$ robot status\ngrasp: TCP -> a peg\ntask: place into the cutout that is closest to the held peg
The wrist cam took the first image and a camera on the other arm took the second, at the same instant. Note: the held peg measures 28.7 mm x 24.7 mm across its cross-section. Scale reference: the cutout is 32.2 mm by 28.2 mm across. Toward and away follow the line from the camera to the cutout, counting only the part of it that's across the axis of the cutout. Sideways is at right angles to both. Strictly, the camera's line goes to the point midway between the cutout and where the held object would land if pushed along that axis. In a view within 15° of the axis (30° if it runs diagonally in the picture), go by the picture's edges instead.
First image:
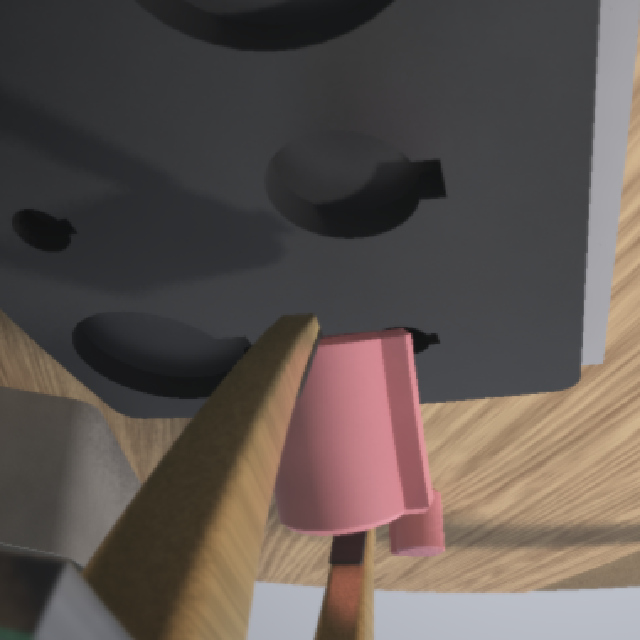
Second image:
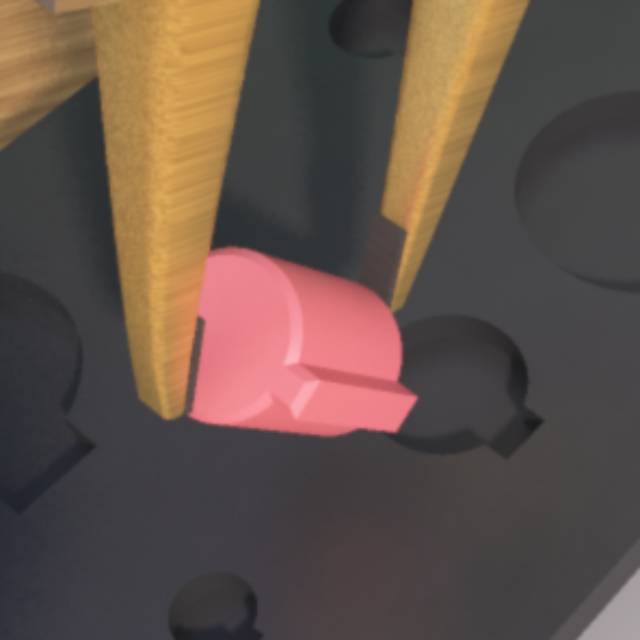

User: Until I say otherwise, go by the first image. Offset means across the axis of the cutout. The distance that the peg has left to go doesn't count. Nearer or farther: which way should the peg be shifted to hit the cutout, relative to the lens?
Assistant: Nearer
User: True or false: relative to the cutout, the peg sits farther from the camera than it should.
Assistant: True
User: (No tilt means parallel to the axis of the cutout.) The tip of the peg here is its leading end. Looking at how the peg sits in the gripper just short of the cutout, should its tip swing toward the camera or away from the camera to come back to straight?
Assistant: Its tip should swing 30° away from the camera.
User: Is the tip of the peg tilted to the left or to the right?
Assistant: The tip is tilted to the left.
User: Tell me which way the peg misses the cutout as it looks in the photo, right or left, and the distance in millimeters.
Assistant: Left, 1.5 millimeters
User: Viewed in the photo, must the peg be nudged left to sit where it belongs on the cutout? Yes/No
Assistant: No
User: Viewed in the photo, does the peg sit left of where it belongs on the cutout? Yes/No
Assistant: Yes
